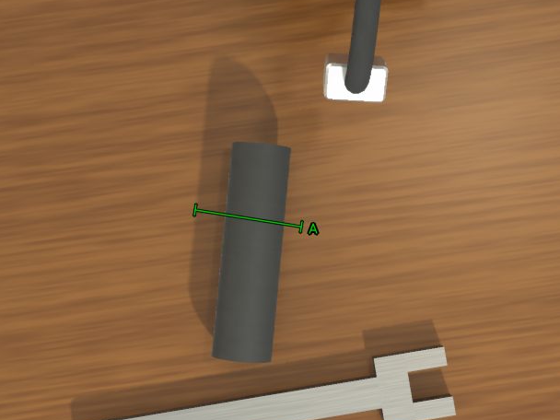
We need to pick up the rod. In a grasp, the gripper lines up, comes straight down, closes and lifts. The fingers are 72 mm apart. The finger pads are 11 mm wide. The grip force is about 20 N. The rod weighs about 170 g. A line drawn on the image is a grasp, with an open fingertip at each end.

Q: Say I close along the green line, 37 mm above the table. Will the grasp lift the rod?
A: No.
